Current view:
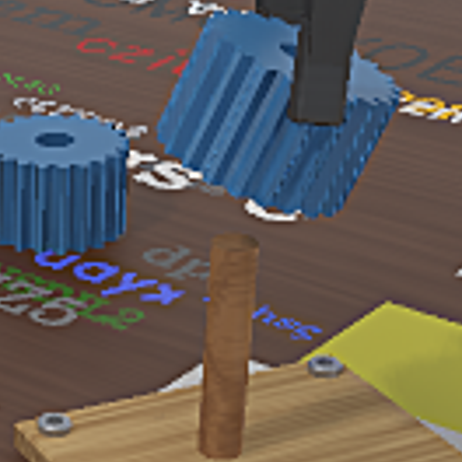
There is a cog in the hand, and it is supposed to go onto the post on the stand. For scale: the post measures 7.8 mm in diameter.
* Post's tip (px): (235, 242)
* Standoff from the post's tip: 15.4 mm
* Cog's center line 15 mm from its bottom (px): (288, 88)
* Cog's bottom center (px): (247, 167)
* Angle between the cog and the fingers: 22.7 deg
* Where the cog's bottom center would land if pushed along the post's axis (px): (241, 249)
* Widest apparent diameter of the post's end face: 47 px
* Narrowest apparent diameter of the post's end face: 19 px
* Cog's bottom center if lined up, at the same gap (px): (241, 160)

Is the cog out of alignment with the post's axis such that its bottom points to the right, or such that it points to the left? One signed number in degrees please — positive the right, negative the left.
-20.9

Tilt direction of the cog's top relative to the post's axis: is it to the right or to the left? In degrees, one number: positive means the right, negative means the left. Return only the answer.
20.9
